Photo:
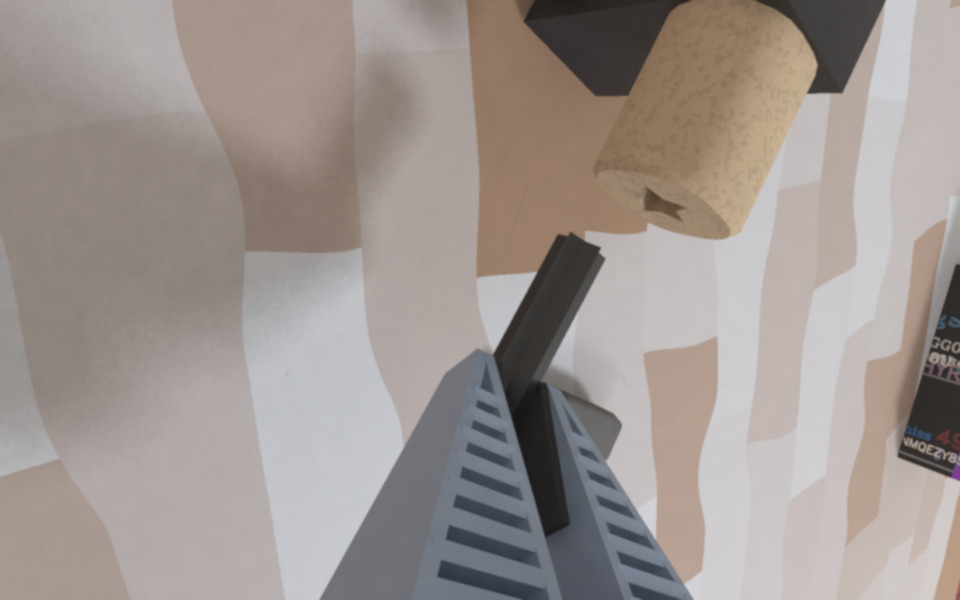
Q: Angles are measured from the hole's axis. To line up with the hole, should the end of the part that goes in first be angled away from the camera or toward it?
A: toward

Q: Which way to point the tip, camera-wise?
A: Toward the camera.

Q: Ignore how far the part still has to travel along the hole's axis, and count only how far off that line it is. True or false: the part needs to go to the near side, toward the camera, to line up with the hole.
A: True

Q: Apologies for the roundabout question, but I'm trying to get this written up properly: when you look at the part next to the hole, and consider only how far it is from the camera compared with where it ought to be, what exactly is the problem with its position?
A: It's too far from the camera

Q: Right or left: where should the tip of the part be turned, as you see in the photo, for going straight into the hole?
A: left

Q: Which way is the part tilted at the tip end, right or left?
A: Right

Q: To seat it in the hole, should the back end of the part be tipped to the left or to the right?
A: right

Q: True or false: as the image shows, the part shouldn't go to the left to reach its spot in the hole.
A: True

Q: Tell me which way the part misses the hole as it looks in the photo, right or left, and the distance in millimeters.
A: Left, 10 millimeters

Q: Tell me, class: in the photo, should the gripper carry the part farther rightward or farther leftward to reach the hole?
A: It should carry it farther rightward.
